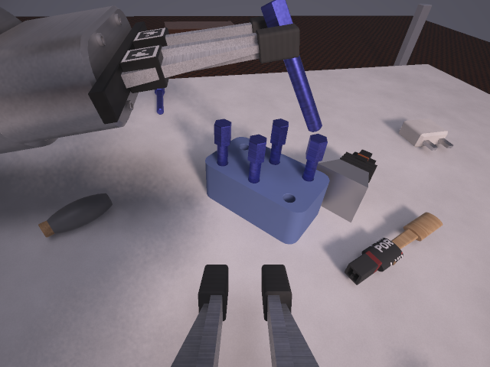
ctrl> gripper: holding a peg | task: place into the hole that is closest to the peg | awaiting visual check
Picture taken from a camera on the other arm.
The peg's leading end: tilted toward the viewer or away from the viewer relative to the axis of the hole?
toward

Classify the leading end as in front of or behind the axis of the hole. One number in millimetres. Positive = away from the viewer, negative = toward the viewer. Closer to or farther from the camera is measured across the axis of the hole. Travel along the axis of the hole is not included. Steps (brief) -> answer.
Leading end at [315, 129], hole at [289, 198]
Gap along the axis ≈ 56.1 mm
Pushed straight in, it lands at [298, 196]
Its miss has a component of 3.9 px away from the viewer
Scale that way ≈ 0.95 px/mm
Offset = 3.9 / 0.95 = 4.1 mm
=> +4.1

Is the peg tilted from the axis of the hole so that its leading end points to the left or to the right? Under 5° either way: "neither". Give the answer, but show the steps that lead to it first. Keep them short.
Leading end at [315, 129]
50 mm back along its center line: [286, 44]
If it were straight, that would be at [340, 38]
The difference has a component of 51.1 px to the left
At about 2.05 px/mm, that's 51.1 / 2.05 = 24.9 mm
Its top leans asin(24.9 / 50) = 30° that way, so its leading end points to the right
=> right
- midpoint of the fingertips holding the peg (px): [291, 33]
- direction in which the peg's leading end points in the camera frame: [0.41, 0.78, 0.46]
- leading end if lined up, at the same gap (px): [304, 130]
